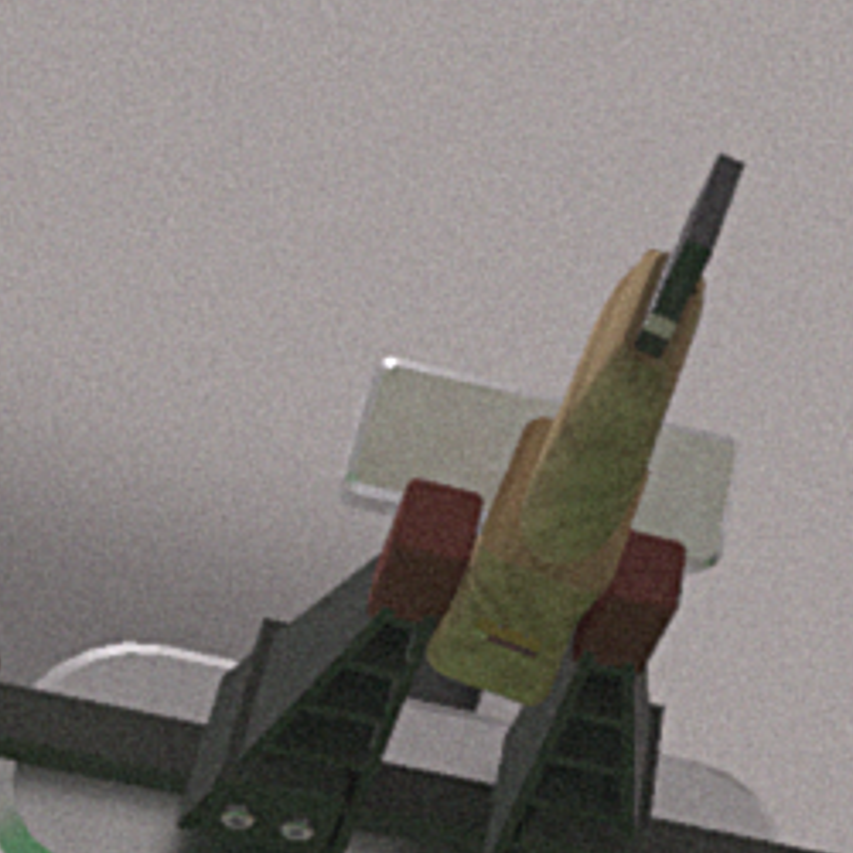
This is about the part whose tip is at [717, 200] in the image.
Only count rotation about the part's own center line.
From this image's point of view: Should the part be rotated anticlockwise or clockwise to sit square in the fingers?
Anticlockwise

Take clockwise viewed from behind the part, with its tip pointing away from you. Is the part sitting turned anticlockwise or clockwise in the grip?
Anticlockwise

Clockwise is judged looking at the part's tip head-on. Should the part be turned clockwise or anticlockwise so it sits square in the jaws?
Anticlockwise
